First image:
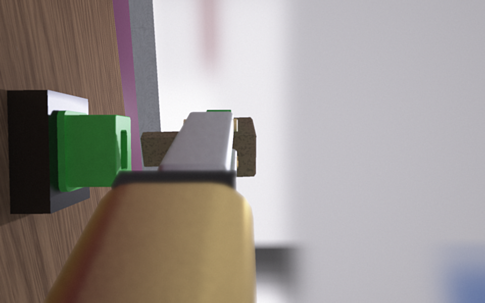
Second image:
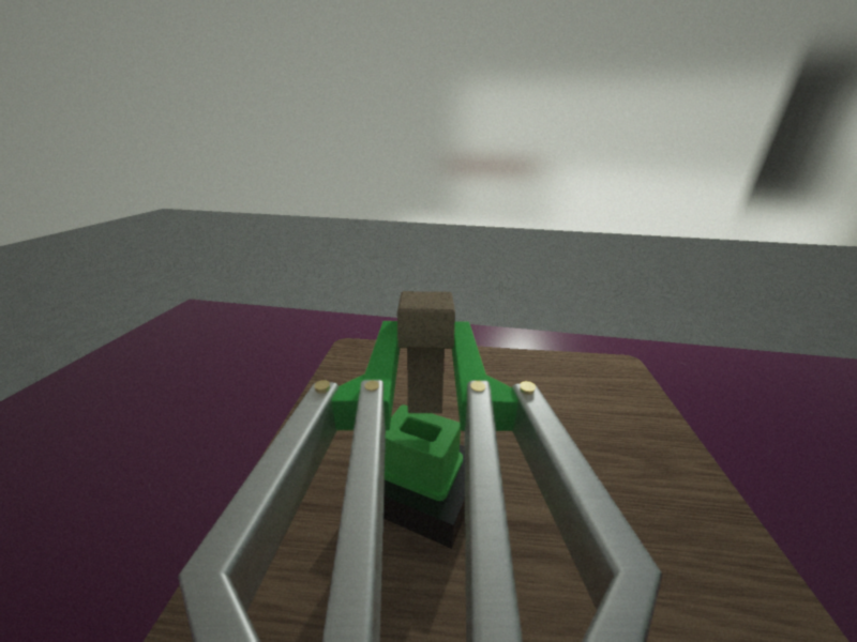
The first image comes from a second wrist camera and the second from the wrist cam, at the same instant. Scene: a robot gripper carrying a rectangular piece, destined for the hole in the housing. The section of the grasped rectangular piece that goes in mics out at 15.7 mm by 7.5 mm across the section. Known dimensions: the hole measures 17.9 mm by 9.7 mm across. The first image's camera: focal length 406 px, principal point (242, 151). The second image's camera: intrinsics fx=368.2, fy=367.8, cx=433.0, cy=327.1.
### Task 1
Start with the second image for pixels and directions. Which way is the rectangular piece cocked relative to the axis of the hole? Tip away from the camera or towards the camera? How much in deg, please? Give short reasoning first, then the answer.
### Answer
Tip at (425, 409)
50 mm back along its center line: (426, 309)
If it were straight, that would be at (426, 312)
The difference has a component of 3.5 px away from the camera
At about 1.08 px/mm, that's 3.5 / 1.08 = 3.2 mm
Its back end leans asin(3.2 / 50) = 4° that way, so its tip points towards the camera
Final answer: 4° towards
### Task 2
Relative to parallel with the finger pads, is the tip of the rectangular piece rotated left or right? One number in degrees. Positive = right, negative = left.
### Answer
0
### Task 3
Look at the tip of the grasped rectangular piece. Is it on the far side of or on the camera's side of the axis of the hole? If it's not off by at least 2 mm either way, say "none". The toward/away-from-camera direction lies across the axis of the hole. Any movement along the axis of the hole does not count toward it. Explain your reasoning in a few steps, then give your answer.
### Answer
The second image: tip at (425, 409), hole at (420, 428)
The first image: tip at (143, 149), hole at (124, 150)
Let g be the gap along the axis, d the offset away from the second image's camera, and s the offset to the right in the second image
s ≈ 2.1 mm
In the second image it looks 8.8 mm out along the axis: 0.72 g + 0.69 d - 0.01 s = 8.8
In the first image it looks 8.9 mm out along the axis: 0.96 g + 0.25 d + 0.13 s = 8.9
Solving: g = 7.8 mm, d = 4.7 mm
Final answer: Far side
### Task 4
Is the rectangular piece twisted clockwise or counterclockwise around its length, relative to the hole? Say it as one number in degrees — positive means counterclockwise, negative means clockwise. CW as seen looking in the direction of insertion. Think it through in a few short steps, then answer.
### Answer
Across its tip, its midline runs from (408, 408) to (442, 409)
Matched to the hole, that would run from (410, 404) to (440, 413)
So it's rolled about 24° counterclockwise
Final answer: 24
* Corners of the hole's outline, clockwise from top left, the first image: (120, 131), (126, 131), (127, 168), (121, 169)
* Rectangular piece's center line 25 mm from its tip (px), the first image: (195, 147)
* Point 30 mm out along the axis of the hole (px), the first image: (187, 149)
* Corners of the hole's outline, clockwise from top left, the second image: (407, 416), (442, 427), (433, 441), (398, 429)
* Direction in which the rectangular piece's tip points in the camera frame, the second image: [-0.02, 0.91, 0.42]
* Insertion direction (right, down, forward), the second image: [-0.02, 0.88, 0.48]
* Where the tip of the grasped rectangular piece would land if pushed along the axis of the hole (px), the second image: (425, 421)
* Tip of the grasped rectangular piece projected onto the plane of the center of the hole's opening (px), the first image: (127, 149)
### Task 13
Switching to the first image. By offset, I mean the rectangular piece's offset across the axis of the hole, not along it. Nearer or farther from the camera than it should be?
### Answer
farther
